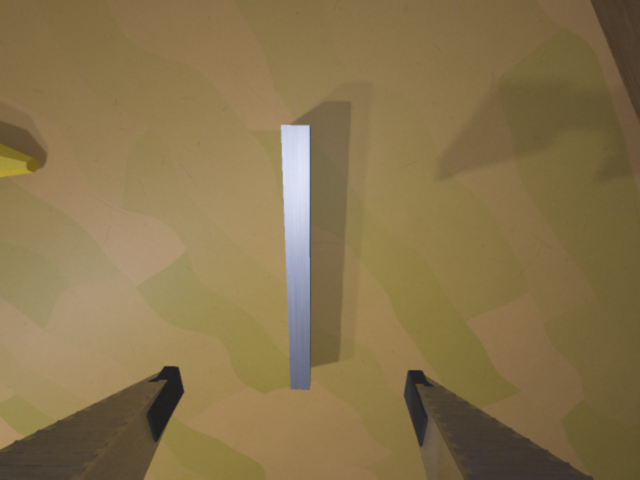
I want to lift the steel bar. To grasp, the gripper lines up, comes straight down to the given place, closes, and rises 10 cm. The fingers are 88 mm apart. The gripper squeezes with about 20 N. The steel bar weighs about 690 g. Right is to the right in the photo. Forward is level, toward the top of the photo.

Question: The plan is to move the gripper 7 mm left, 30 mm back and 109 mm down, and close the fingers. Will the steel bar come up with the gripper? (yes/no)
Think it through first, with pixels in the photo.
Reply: Open fingertips: (244, 295) and (353, 296)
Their height above the table: 11 mm
Way in: clear.
The fingers overlap it by 14 mm from their tips.
Width at the pads: 16 mm
Once gripped, the pads press on it head-on.
Weight: about 690 g
Center of mass: (299, 274), 20 mm horizontally from the middle of where it's gripped
The pads can hold that.
Answer: yes

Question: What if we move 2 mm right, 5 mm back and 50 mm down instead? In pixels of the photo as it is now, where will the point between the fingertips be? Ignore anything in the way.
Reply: (306, 314)

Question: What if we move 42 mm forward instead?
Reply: (287, 287)
